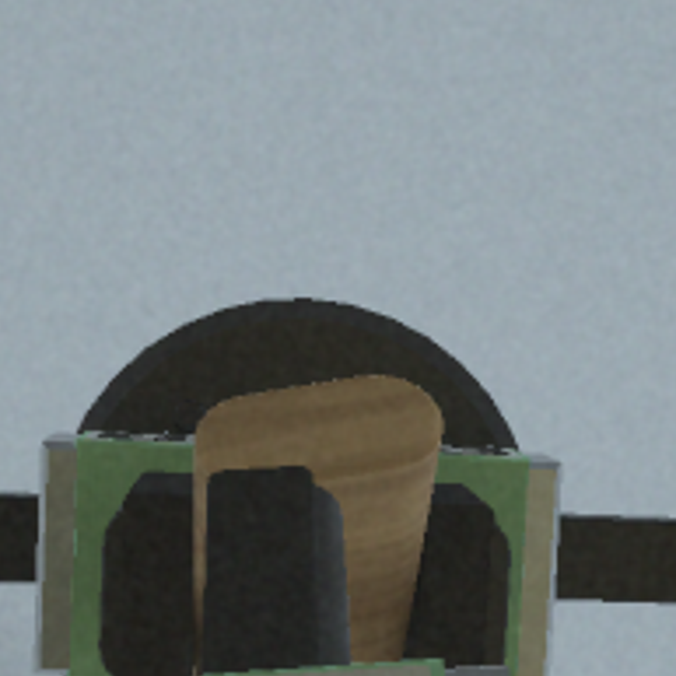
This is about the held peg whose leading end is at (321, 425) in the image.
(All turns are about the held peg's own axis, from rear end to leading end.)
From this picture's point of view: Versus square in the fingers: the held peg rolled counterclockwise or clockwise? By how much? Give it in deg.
counterclockwise, 16 deg
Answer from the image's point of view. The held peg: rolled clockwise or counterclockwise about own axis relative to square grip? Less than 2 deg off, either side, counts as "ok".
counterclockwise
